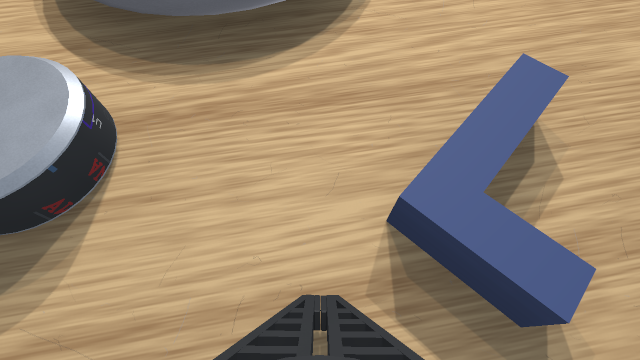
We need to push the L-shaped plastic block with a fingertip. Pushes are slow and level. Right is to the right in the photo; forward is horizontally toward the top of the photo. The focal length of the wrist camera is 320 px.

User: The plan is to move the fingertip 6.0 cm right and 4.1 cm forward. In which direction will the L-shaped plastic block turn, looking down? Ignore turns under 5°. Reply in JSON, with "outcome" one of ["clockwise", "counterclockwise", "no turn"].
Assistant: {"outcome": "no turn"}

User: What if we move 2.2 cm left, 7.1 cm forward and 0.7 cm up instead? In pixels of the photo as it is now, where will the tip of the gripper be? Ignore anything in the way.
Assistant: (275, 148)

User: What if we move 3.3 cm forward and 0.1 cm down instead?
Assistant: (320, 226)
